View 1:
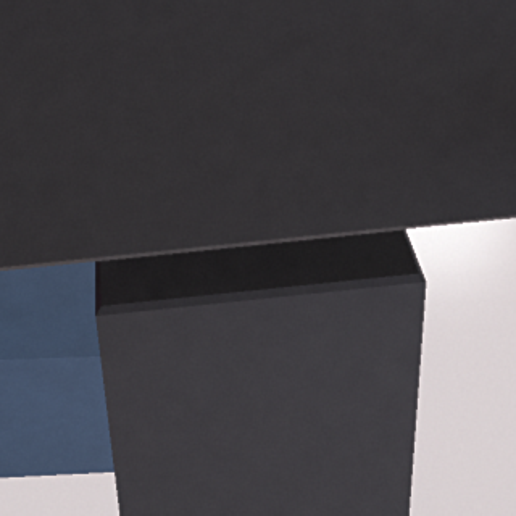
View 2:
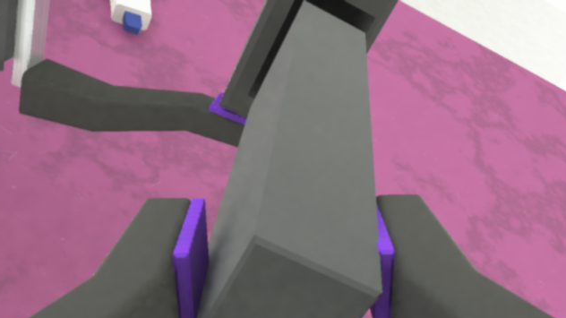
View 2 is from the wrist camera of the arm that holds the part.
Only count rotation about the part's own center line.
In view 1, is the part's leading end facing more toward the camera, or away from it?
toward
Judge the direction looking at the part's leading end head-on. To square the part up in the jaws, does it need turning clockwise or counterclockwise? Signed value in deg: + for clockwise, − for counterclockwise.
27
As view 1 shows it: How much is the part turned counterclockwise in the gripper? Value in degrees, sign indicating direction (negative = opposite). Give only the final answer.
27
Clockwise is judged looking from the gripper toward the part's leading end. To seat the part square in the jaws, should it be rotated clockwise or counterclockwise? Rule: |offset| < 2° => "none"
counterclockwise
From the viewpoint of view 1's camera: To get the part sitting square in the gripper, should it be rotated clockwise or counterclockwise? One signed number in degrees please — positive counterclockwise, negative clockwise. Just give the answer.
-27
